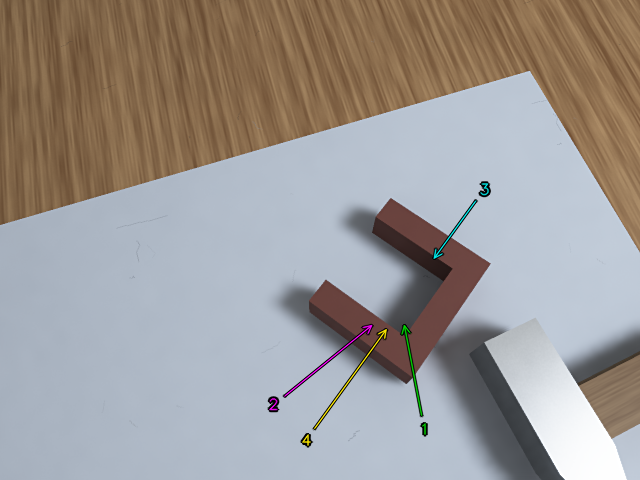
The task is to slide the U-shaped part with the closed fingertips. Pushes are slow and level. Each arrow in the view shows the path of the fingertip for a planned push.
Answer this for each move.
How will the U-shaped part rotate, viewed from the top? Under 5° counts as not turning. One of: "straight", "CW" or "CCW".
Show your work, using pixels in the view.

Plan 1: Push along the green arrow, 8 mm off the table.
Center of mass: (408, 295)
Path: (421, 415) to (404, 325)
Looking along the push, its line passes 4 mm left of the center of mass.
The fingertip meets that side 45° from head-on, so it slides along it, and the force ends up left of the center of mass.
That turns it clockwise.
Answer: CW
